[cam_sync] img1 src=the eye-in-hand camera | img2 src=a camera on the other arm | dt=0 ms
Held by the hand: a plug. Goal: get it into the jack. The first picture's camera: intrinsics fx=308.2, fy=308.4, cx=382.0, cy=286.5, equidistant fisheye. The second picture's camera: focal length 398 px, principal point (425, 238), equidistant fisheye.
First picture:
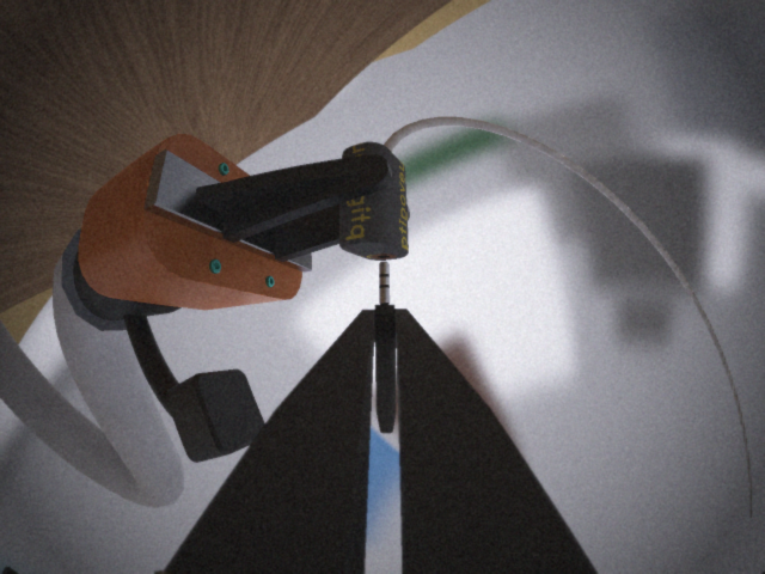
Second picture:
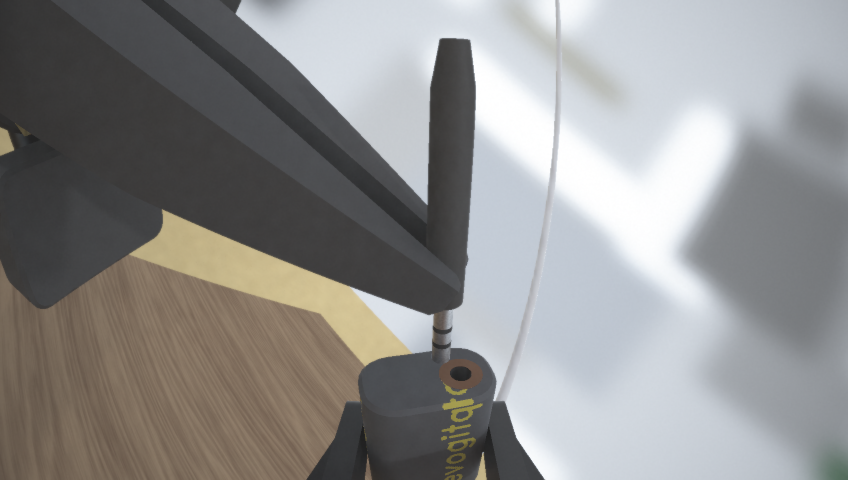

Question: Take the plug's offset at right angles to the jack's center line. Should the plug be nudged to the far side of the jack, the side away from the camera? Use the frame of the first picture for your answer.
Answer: Yes
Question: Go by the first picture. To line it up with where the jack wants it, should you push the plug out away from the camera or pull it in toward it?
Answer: Push out
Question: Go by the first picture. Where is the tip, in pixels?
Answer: (383, 261)
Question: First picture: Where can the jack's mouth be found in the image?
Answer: (383, 256)
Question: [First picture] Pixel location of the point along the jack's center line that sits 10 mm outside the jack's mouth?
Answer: (384, 285)
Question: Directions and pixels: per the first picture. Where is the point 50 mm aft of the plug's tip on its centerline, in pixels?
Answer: (386, 414)
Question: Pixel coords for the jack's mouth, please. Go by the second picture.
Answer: (460, 373)
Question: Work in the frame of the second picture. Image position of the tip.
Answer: (440, 359)
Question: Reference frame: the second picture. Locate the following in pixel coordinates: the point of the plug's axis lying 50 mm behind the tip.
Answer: (453, 80)
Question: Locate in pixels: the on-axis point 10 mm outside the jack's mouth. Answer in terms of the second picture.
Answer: (464, 334)
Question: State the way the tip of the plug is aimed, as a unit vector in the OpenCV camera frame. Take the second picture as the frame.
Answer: [-0.02, 0.91, 0.42]
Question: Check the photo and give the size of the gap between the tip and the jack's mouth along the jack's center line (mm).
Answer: 3 mm
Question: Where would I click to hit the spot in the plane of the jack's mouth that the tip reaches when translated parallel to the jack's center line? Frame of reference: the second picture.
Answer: (440, 369)
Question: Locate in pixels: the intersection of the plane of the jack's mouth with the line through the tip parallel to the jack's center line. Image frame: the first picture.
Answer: (383, 253)
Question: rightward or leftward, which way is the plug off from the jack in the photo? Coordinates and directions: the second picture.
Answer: leftward
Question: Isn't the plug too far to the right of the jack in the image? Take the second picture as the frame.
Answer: No
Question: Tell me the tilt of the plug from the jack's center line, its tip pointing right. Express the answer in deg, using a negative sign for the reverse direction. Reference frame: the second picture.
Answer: 0
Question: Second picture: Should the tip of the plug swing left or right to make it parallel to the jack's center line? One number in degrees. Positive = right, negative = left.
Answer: 0
